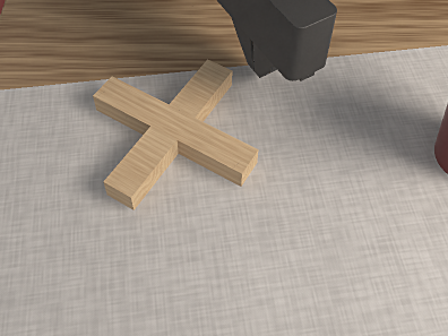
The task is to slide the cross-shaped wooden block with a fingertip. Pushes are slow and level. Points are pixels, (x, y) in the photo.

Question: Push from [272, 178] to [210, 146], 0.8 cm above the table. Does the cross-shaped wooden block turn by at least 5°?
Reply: No
